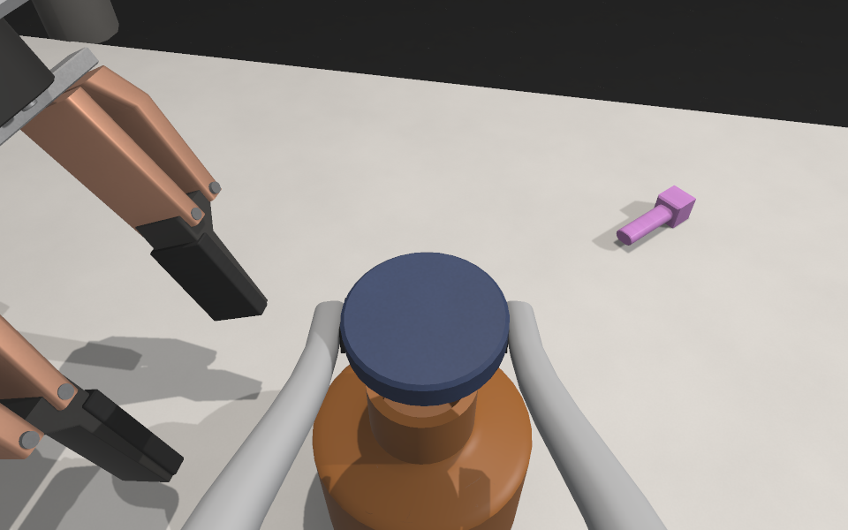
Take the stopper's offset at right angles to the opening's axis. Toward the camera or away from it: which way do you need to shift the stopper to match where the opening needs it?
Away

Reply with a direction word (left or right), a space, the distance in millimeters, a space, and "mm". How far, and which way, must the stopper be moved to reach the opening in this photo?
left 1.5 mm

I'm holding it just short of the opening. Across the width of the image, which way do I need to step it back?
To the left.

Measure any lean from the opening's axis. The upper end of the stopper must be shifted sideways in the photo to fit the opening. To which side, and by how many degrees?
Right, 2°

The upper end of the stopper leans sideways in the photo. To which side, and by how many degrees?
Left, 2°

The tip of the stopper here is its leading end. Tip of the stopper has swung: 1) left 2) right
2

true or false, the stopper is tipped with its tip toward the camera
false

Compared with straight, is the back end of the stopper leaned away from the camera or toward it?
Toward the camera
